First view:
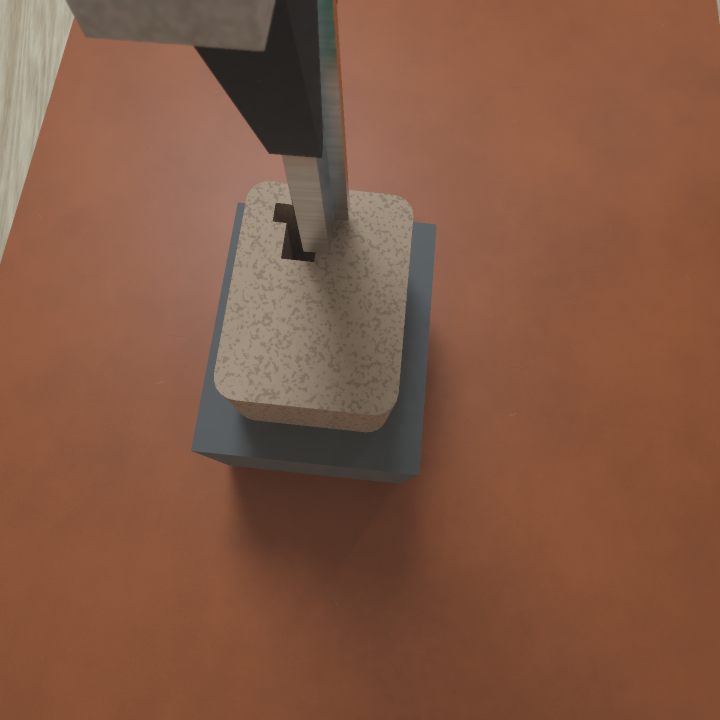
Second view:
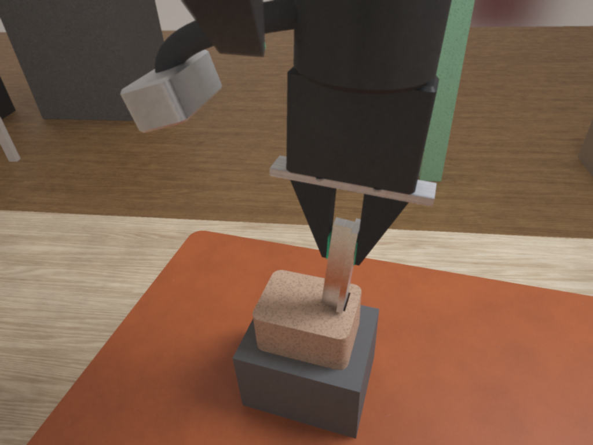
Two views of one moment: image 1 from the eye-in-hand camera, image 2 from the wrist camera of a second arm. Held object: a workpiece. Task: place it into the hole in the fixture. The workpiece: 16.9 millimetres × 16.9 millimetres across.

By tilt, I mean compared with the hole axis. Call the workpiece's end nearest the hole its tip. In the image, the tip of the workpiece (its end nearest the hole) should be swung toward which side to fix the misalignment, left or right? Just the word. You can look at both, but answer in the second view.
right

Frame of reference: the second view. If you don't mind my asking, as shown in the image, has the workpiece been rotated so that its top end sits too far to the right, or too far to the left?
Its top end sits 7° too far to the right.

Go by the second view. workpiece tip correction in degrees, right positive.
7

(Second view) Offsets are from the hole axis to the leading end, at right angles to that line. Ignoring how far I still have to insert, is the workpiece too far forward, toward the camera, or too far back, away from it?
It's too far forward.

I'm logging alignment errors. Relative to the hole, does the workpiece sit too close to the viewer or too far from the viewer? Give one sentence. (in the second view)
It sits too close to the viewer.

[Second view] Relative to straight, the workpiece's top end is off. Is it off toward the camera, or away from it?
away

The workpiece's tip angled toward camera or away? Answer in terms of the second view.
toward

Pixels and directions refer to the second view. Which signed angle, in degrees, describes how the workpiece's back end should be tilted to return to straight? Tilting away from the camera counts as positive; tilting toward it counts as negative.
-3°

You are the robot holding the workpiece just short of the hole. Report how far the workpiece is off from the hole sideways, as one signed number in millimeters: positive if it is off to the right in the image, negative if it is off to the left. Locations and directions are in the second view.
-1.2 mm

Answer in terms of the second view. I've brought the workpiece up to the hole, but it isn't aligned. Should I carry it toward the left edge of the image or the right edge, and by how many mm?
The right edge, 1.2 mm

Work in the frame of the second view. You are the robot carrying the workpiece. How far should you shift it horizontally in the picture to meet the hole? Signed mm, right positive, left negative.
+1.2 mm
